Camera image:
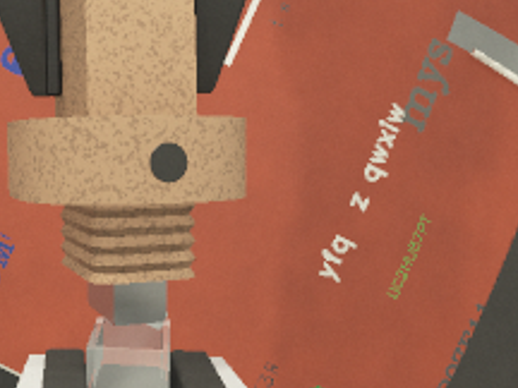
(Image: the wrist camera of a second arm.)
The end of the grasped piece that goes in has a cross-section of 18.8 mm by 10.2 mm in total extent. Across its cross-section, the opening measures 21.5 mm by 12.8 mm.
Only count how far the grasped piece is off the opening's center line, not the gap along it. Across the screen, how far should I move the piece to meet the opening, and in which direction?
1 mm to the right
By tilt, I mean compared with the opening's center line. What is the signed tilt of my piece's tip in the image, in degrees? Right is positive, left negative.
3°
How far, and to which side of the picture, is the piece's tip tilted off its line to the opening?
3° to the right
